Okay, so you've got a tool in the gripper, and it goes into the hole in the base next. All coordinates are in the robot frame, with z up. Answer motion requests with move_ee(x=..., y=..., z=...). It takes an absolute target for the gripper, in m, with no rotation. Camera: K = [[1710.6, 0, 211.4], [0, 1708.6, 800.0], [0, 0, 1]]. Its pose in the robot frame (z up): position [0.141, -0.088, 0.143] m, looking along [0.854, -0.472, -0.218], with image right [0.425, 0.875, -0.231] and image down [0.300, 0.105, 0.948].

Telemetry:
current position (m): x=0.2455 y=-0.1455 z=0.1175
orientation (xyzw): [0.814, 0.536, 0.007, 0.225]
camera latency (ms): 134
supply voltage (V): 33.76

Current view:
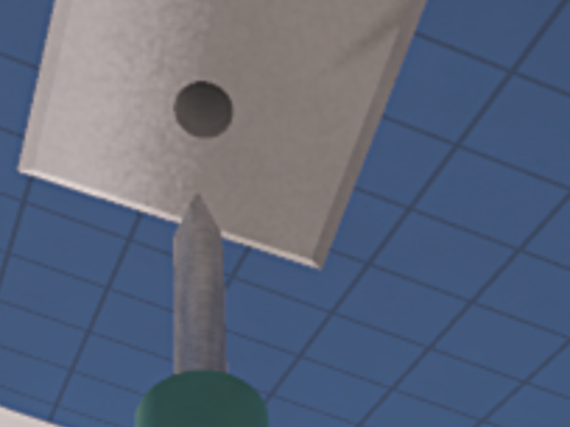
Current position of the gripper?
x=0.2455 y=-0.1455 z=0.1175

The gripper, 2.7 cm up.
move_ee(x=0.2455, y=-0.1455, z=0.1445)

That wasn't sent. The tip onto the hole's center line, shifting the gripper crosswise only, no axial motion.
move_ee(x=0.2400, y=-0.1435, z=0.1145)
